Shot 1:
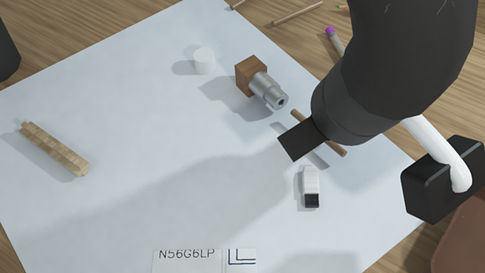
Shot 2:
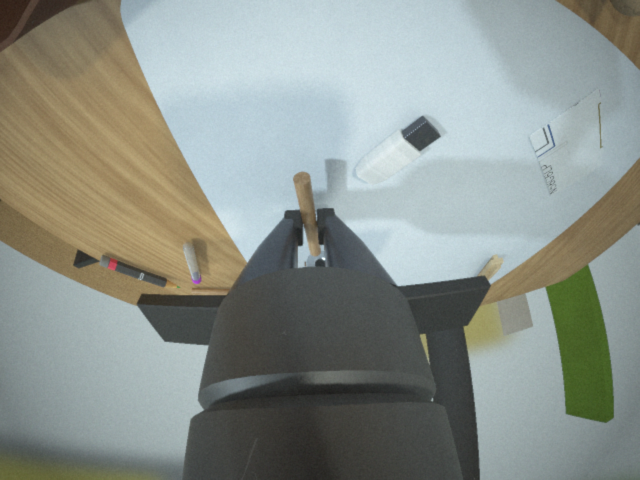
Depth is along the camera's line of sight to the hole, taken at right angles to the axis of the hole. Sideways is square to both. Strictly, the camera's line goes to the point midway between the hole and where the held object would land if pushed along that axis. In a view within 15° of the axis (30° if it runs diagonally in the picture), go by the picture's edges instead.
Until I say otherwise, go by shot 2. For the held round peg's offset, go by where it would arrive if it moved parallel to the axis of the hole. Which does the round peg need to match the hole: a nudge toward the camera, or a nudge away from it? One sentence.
It needs a nudge toward the camera.
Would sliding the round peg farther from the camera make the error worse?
Yes
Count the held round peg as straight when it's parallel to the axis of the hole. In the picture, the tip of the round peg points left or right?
right
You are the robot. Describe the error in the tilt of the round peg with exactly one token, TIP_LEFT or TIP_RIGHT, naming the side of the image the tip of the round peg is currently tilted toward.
TIP_RIGHT
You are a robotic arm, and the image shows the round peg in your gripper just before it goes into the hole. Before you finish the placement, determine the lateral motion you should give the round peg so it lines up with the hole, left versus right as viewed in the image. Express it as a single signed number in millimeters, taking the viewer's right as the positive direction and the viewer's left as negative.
+3 mm
